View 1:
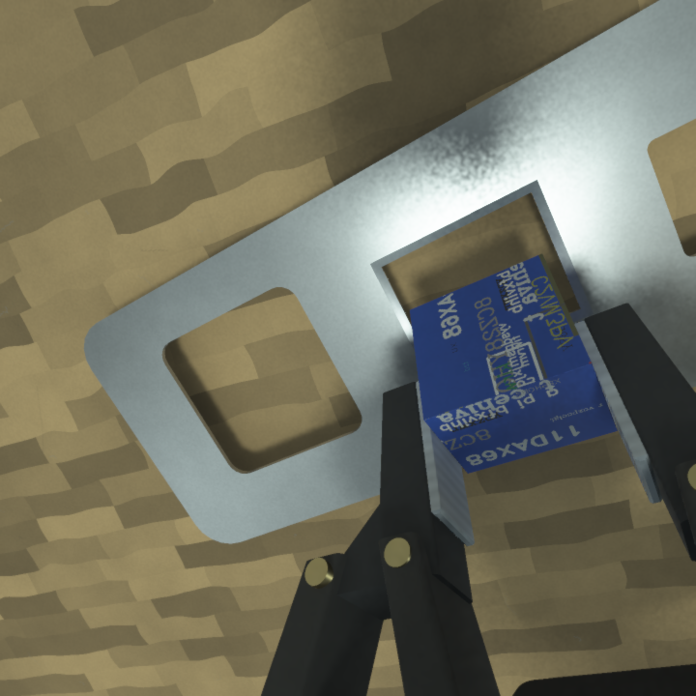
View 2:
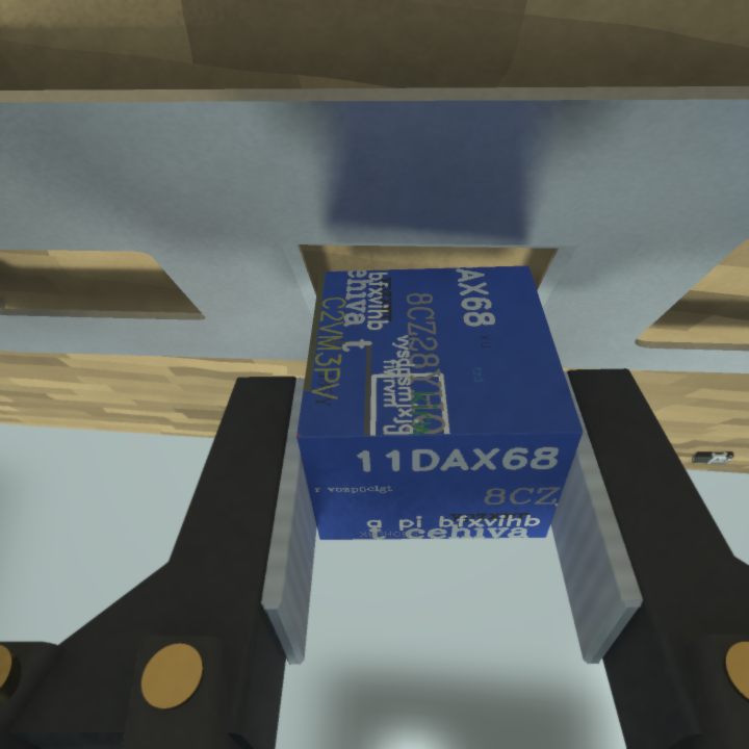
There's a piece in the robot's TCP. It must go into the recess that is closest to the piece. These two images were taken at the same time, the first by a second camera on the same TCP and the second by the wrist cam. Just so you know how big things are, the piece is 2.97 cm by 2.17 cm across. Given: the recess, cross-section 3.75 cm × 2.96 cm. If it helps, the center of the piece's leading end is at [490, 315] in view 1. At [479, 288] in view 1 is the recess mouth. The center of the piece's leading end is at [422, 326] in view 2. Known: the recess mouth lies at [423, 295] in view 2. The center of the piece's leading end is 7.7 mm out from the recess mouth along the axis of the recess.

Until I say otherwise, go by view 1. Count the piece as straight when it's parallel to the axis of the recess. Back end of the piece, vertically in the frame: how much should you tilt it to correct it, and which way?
26°, up

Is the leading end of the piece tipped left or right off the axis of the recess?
Left

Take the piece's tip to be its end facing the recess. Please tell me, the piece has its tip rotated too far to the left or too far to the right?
Too far to the left.

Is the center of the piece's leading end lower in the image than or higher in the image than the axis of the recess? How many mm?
Lower, 4.4 mm

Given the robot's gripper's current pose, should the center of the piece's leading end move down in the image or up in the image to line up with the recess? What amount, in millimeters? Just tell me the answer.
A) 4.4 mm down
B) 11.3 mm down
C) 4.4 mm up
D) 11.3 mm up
C

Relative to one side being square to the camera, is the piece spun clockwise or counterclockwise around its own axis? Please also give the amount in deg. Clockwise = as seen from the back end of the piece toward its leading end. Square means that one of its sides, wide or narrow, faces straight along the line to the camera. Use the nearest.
Counterclockwise, 8°

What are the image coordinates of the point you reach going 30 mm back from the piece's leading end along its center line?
[521, 424]

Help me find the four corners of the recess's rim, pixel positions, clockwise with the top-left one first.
[380, 267], [531, 192], [581, 309], [433, 371]

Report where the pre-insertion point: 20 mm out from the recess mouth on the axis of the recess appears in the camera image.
[483, 310]

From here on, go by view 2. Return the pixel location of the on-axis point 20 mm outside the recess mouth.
[420, 410]

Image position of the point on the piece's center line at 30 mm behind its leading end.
[434, 490]

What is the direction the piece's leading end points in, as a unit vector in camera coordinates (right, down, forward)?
[0.01, -0.71, 0.71]

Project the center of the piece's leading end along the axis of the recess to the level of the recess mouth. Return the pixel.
[423, 282]

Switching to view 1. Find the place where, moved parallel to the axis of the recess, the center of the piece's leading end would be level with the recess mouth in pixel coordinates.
[487, 306]

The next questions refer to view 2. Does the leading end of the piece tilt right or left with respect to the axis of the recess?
Left

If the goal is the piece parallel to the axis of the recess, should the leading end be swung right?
Yes

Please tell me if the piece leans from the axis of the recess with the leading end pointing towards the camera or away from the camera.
Away

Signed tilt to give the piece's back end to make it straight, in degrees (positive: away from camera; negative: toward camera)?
+28°
